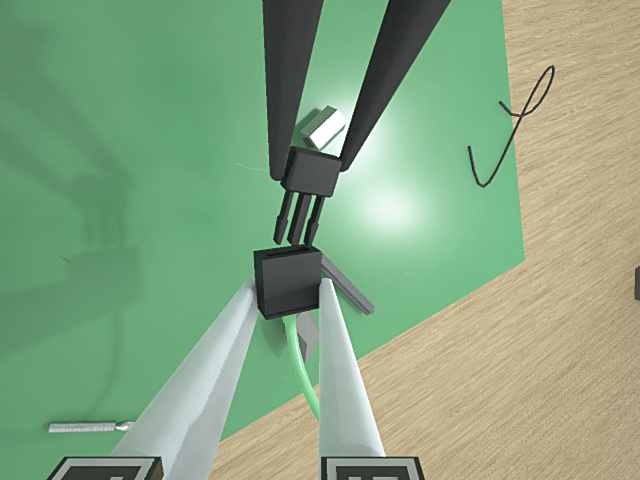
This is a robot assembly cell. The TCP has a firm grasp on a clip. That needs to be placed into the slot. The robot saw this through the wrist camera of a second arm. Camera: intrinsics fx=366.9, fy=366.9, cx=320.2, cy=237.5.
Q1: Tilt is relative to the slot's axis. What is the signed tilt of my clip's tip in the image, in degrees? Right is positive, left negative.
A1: -16°

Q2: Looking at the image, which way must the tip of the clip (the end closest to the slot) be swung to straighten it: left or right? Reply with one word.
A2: right

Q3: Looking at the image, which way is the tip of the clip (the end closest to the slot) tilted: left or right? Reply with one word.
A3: left

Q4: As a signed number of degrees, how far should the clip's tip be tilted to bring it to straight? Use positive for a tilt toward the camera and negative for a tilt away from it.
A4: +5°

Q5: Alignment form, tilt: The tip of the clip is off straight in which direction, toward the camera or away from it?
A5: The tip is off straight by 5° away from the camera.

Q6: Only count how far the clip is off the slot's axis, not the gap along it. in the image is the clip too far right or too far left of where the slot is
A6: too far right
